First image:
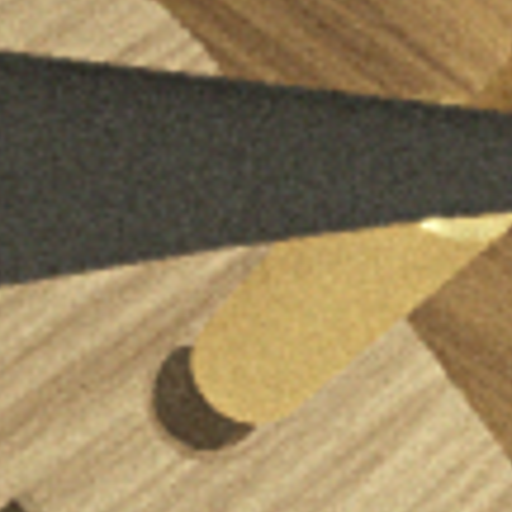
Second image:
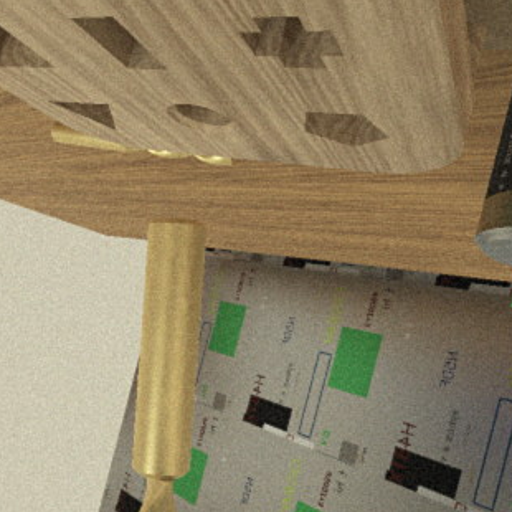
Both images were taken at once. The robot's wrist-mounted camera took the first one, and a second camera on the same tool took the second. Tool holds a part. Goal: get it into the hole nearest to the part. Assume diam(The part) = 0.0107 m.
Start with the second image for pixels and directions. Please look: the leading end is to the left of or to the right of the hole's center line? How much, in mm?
0.5 mm right
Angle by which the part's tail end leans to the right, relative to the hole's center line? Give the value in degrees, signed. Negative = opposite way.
11
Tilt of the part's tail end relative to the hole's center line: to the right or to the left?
right
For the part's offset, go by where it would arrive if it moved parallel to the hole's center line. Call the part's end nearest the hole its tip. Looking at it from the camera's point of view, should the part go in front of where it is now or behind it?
behind
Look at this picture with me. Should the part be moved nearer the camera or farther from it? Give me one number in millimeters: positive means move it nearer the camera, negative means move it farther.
-2.8 mm
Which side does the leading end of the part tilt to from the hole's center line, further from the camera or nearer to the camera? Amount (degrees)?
1 degree nearer
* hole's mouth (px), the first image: [213, 393]
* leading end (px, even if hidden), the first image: [248, 368]
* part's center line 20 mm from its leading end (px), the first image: [326, 292]
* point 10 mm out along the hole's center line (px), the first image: [244, 382]
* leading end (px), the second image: [178, 221]
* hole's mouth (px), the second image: [201, 119]
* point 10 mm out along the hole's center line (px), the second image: [188, 171]
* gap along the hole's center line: 20.0 mm
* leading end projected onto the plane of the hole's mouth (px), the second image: [205, 115]
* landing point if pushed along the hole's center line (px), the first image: [185, 391]
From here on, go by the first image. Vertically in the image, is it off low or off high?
High
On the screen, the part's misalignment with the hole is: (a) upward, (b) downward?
(a) upward
